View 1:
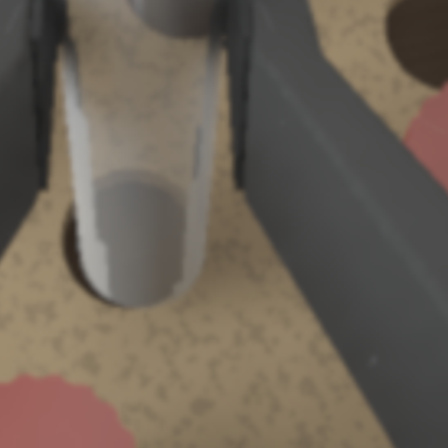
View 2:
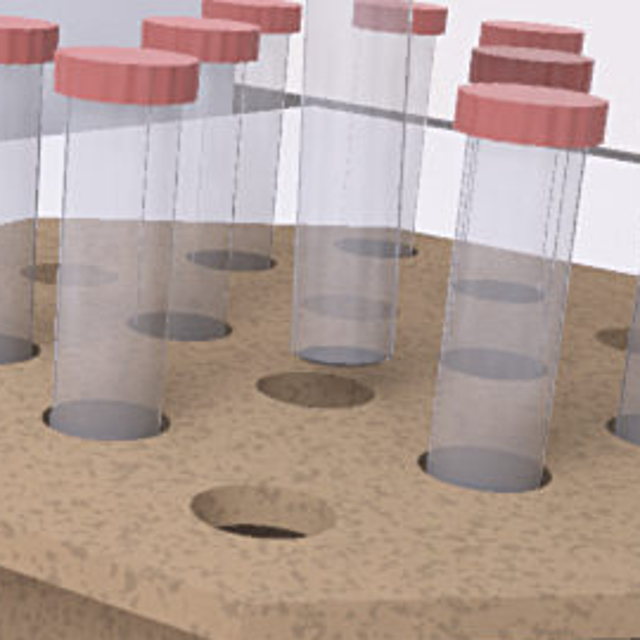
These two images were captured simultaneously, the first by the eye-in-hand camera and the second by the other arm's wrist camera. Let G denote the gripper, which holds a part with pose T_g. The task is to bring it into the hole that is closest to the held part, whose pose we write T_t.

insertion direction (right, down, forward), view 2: [-0.07, 0.95, 0.29]
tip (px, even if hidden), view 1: (142, 249)
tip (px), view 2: (341, 356)
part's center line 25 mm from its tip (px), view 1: (142, 187)

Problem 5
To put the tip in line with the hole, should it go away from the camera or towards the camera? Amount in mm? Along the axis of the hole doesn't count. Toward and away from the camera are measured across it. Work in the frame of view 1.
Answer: 4.0 mm away
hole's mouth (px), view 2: (315, 389)

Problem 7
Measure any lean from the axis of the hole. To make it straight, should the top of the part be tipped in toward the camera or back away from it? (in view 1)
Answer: It should be tipped 4 degrees in toward the camera.

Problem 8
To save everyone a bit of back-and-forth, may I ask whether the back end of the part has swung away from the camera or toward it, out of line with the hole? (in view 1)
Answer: Away

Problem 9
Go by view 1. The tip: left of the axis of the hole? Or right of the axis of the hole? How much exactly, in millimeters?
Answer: 1.8 mm right

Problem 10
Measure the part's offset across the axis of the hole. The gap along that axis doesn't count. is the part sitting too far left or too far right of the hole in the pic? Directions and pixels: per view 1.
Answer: too far right
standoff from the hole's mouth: 7.2 mm
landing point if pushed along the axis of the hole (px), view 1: (142, 262)
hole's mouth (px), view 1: (131, 236)
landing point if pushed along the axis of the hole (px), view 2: (338, 393)
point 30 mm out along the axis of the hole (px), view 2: (330, 232)
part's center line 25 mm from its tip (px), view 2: (348, 222)

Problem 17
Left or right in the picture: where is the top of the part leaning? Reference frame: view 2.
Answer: Left

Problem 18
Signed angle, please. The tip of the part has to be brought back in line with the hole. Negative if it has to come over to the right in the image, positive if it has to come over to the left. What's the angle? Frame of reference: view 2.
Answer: 3°
